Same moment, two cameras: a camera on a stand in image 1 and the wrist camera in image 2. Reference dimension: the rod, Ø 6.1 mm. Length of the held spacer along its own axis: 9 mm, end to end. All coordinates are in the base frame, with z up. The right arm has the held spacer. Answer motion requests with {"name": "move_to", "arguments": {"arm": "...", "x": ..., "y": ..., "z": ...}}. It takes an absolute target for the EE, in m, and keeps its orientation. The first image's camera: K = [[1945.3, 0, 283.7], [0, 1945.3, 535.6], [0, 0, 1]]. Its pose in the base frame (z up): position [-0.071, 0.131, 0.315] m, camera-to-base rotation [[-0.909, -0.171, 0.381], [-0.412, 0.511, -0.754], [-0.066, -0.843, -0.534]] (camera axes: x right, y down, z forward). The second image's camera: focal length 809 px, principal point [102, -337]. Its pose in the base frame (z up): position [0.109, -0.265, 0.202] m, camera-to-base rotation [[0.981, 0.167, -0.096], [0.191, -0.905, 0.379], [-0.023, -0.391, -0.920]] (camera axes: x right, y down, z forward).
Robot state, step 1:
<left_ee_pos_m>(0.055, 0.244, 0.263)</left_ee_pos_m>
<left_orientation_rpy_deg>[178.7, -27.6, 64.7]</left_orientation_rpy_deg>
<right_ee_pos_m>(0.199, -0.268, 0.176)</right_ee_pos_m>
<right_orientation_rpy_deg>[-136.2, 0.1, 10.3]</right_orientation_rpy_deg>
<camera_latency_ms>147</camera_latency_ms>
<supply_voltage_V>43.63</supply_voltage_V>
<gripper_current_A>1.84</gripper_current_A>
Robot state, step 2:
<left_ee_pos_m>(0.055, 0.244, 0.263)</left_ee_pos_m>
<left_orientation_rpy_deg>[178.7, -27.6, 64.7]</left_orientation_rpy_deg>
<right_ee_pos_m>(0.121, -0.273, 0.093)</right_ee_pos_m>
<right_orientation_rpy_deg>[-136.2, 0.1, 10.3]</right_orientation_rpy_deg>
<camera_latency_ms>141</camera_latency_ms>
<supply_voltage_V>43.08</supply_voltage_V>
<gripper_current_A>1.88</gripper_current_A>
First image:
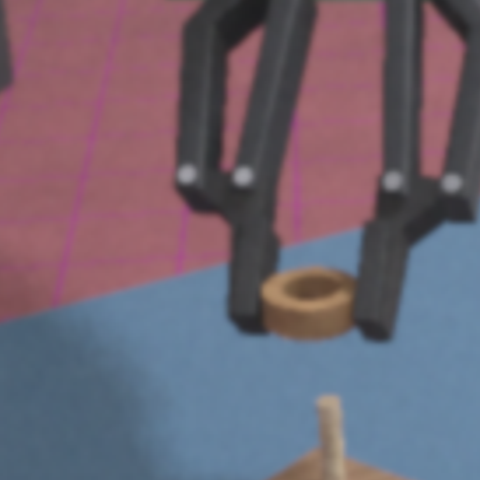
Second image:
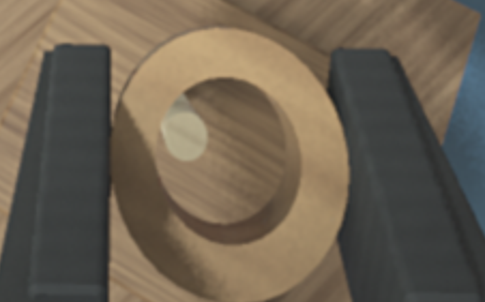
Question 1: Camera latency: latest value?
141 ms

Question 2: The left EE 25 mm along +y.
{"name": "move_to", "arguments": {"arm": "left", "x": 0.055, "y": 0.269, "z": 0.263}}

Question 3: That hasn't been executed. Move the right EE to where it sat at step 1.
{"name": "move_to", "arguments": {"arm": "right", "x": 0.199, "y": -0.268, "z": 0.176}}

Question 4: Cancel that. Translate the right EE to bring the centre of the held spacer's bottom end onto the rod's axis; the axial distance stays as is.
{"name": "move_to", "arguments": {"arm": "right", "x": 0.119, "y": -0.276, "z": 0.093}}
